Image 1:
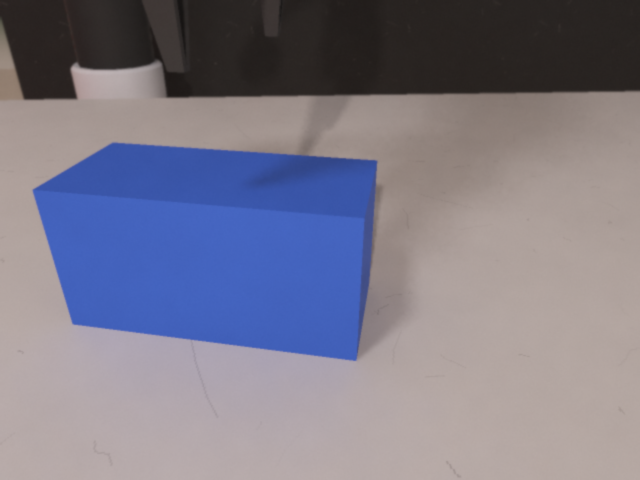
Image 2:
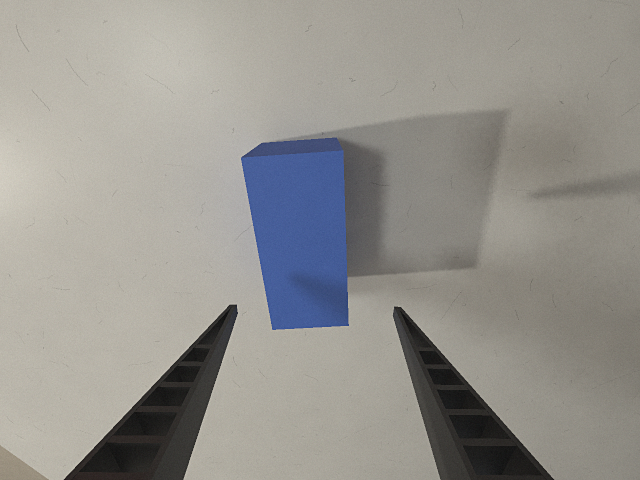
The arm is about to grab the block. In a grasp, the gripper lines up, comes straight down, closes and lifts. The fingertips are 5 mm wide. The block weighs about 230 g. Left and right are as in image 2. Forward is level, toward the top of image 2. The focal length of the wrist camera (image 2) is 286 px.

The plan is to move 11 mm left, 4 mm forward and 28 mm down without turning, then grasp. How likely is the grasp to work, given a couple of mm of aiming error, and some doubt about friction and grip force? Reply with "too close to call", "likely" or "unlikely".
unlikely

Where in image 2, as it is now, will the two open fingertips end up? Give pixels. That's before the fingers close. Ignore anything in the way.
[228, 266] and [359, 268]

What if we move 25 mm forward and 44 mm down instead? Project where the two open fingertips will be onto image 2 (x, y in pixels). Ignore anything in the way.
[252, 215] and [379, 218]

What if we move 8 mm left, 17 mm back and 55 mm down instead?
[251, 273] and [357, 274]

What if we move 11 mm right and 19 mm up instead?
[253, 343] and [435, 345]
